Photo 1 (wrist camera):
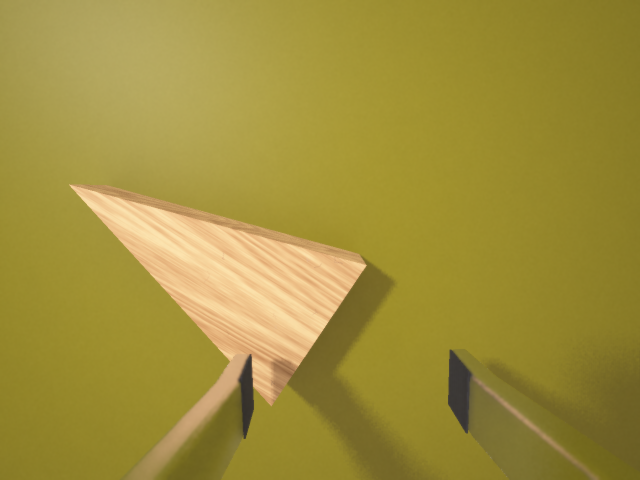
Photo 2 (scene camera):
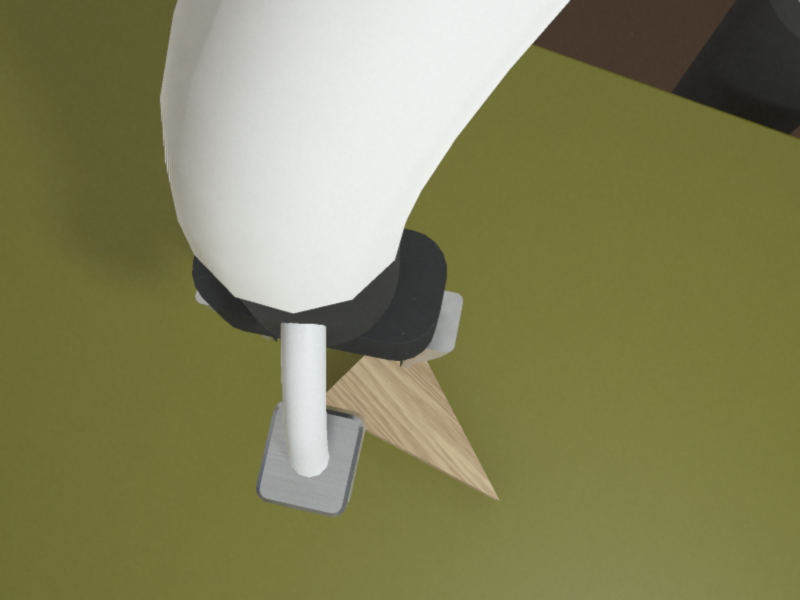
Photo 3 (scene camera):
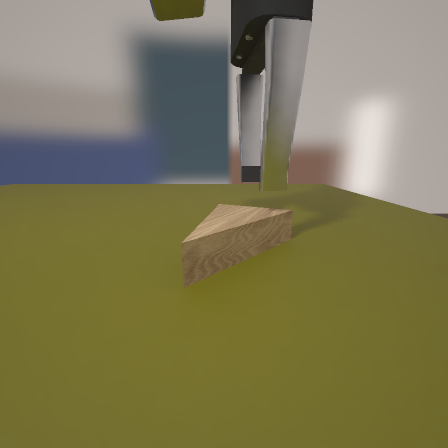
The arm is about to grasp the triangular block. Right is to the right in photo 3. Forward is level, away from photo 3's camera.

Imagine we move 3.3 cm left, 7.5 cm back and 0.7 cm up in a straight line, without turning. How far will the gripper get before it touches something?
All the way
